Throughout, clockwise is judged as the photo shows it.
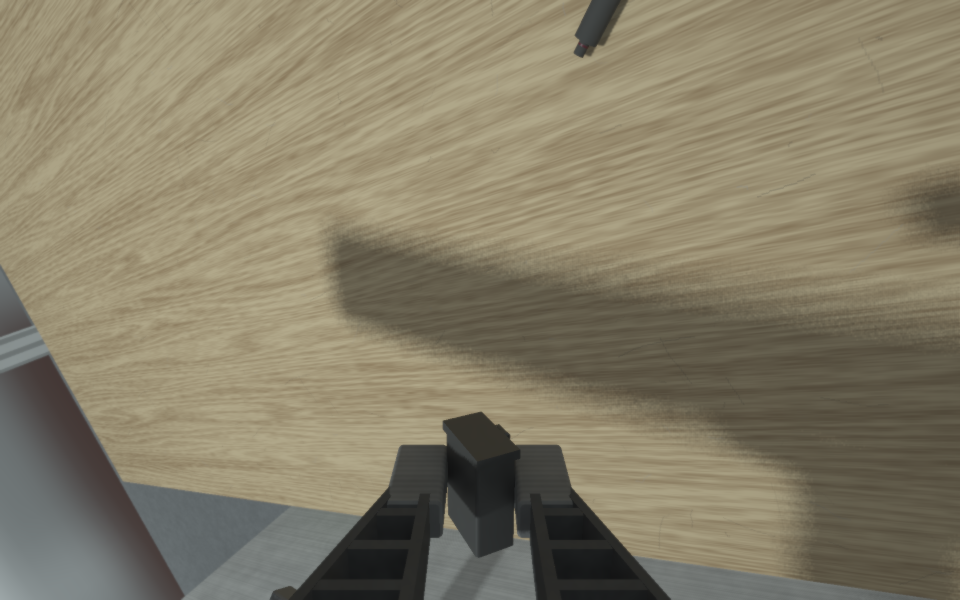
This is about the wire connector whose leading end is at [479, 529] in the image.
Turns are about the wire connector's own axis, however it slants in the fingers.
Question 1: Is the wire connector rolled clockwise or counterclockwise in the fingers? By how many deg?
26° counterclockwise
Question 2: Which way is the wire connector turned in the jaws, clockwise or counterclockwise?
counterclockwise
